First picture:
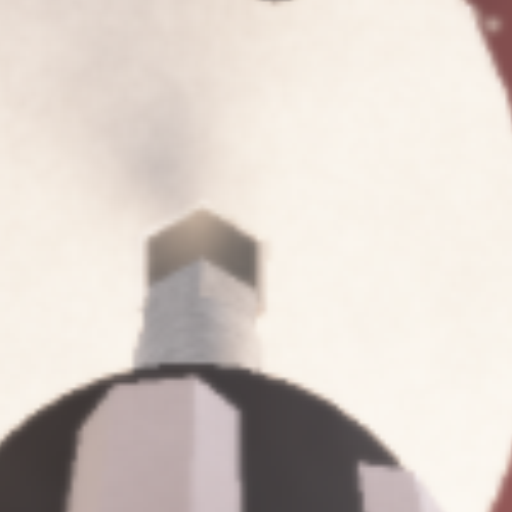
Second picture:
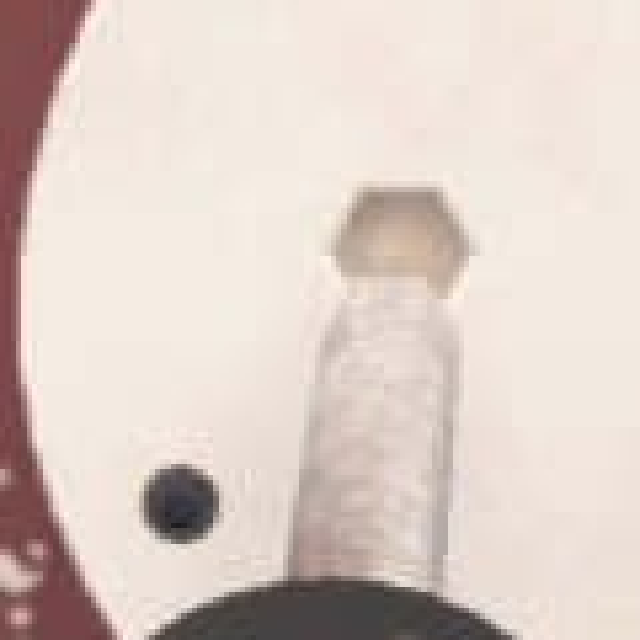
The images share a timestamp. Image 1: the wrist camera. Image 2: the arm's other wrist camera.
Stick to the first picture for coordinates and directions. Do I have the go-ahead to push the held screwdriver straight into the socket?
Yes. It's lined up and straight, so slide it straight in.
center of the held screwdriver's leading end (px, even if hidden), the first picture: (200, 317)
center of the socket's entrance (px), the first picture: (201, 273)
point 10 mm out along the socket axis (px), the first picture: (200, 312)
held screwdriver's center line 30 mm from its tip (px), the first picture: (195, 462)
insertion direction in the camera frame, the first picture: [0.02, -0.38, 0.92]
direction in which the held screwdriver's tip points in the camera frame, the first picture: [0.02, -0.38, 0.92]
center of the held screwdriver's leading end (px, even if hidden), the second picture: (392, 333)
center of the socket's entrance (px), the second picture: (400, 256)
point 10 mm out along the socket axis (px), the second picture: (393, 323)
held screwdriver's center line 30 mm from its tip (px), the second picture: (364, 580)
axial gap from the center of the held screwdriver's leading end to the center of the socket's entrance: 11.4 mm
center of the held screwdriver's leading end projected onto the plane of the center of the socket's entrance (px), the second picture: (400, 256)
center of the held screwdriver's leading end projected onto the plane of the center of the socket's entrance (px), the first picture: (201, 273)
